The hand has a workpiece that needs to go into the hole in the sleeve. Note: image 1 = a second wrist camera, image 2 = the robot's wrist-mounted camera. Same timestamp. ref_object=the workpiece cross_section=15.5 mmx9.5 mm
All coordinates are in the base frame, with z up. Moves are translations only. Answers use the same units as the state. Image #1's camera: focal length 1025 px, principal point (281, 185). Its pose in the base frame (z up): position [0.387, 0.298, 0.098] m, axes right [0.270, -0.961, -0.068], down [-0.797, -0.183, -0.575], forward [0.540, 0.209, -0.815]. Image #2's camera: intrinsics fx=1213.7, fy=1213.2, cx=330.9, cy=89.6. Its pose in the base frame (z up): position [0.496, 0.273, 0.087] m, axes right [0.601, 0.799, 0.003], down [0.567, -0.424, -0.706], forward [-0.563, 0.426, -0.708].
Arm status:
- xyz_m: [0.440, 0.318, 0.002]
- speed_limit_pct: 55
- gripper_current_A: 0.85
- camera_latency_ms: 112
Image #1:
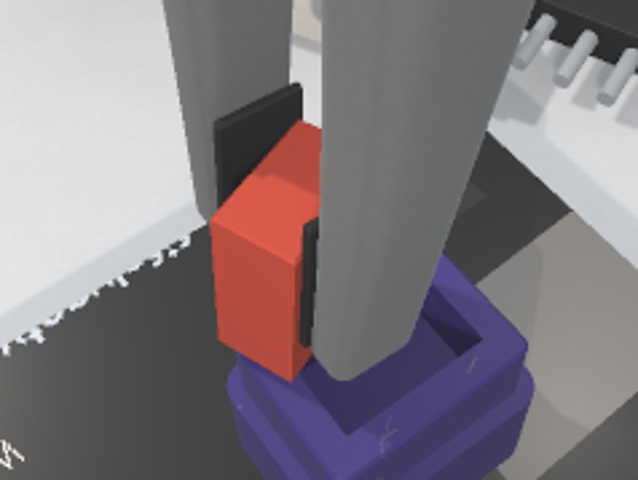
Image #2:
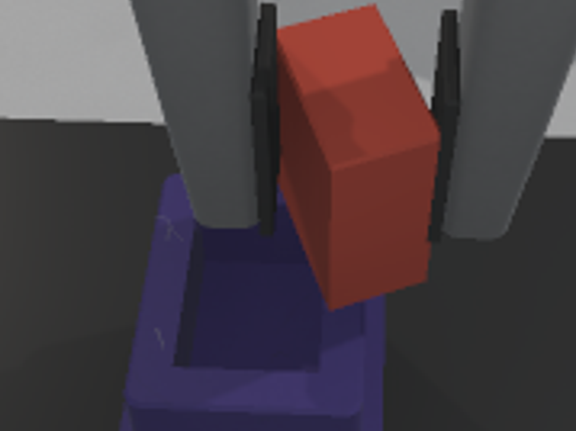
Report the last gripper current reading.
0.85 A

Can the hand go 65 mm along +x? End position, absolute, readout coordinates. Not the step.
[0.505, 0.318, 0.002]

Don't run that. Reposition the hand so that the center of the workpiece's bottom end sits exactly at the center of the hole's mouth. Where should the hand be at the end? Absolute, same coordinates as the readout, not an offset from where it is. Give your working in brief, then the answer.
Now at [0.440, 0.318, 0.002]
Move by [-0.001, -0.010, -0.001]
x: 0.440 - 0.001 = 0.439
y: 0.318 - 0.010 = 0.308
z: 0.002 - 0.001 = 0.001
Answer: [0.439, 0.308, 0.001]
